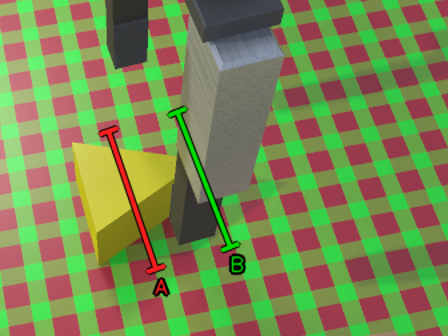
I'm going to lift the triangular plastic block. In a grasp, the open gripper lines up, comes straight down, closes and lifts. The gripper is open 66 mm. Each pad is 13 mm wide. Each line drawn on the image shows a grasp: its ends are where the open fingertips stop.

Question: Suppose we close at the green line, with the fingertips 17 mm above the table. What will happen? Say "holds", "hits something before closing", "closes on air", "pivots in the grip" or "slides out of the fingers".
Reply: holds
